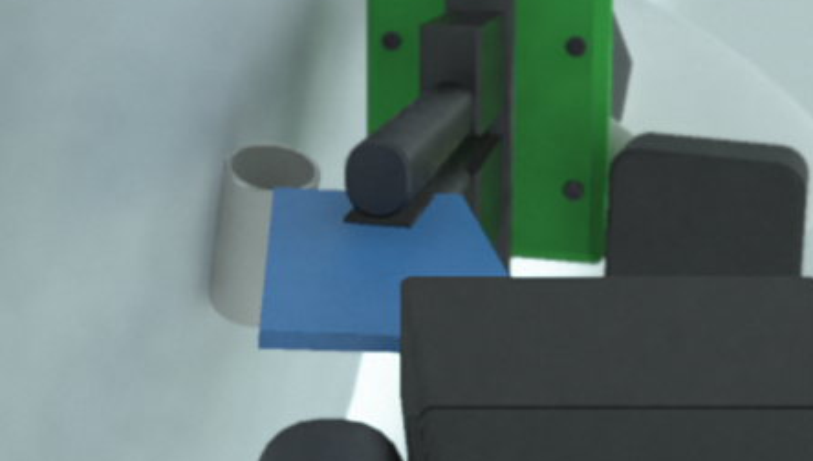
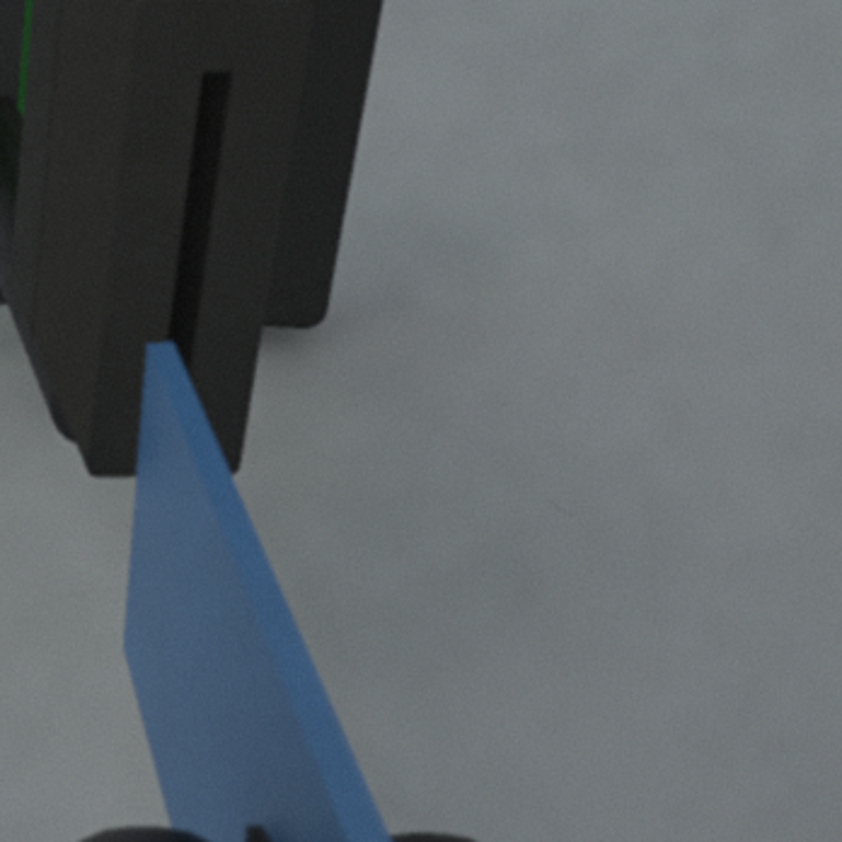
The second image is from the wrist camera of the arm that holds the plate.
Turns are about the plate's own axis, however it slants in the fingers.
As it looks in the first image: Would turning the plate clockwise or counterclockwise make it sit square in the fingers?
Counterclockwise

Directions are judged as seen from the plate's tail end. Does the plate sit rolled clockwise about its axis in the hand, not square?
No
